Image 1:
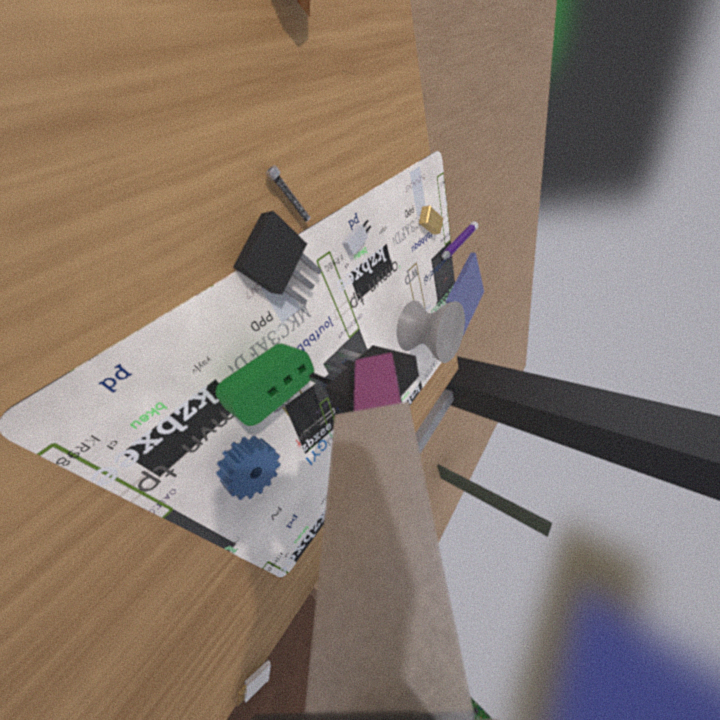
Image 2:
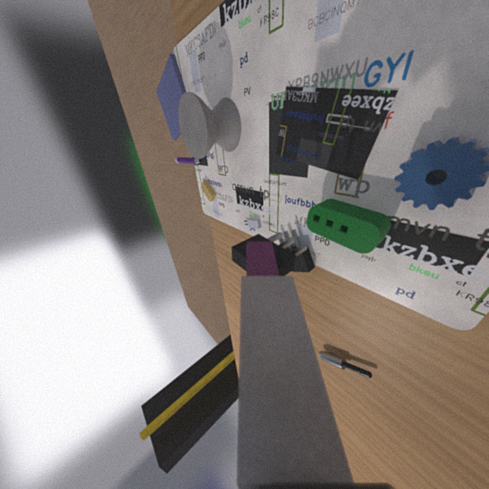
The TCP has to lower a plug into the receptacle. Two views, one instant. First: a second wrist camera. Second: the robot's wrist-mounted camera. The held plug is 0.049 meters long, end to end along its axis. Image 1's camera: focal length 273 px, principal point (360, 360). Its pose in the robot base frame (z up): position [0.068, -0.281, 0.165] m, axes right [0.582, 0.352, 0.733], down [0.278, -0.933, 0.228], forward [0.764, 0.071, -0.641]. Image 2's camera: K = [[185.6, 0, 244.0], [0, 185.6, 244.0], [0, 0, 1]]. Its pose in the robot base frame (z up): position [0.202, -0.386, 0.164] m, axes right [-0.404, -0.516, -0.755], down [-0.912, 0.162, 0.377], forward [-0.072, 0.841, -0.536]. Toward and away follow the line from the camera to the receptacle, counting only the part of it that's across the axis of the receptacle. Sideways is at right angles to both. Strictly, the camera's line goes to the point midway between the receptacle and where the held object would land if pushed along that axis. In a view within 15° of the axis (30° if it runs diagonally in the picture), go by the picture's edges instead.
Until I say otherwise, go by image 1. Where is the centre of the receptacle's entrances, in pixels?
(288, 380)
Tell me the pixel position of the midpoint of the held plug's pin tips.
(326, 364)
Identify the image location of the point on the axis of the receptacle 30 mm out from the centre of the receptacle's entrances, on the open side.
(318, 395)
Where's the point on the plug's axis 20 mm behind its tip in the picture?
(351, 373)
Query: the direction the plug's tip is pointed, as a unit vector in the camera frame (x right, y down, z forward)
[-0.73, -0.23, 0.64]
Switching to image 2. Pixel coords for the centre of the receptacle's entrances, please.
(329, 223)
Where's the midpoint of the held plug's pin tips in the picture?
(292, 240)
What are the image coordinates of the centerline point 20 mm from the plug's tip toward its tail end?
(276, 249)
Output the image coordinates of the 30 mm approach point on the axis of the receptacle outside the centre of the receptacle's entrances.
(308, 236)
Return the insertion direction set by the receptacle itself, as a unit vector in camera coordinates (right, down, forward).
[0.76, -0.38, 0.54]
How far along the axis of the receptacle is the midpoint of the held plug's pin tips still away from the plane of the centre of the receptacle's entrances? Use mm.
27.6 mm
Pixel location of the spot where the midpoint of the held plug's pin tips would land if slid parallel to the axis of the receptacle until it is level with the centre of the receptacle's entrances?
(311, 229)
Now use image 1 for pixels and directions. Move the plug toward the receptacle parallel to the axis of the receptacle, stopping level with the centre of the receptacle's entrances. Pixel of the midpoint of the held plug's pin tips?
(298, 353)
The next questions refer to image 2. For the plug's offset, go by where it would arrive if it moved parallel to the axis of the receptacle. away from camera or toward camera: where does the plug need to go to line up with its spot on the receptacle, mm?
toward camera, 17.6 mm
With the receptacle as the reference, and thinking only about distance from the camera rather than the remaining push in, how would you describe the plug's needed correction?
Closer to the camera
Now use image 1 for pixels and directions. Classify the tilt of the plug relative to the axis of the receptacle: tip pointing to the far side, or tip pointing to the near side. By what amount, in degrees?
0 degrees
